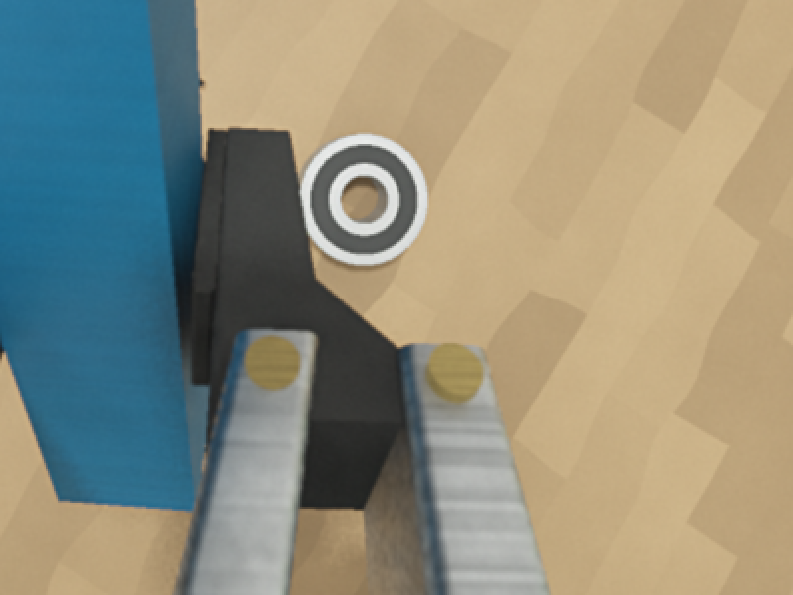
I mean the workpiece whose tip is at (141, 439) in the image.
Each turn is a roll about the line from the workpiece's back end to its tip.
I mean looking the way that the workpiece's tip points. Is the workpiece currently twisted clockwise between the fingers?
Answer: Yes

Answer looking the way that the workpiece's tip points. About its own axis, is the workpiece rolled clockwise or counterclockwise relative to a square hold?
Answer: Clockwise
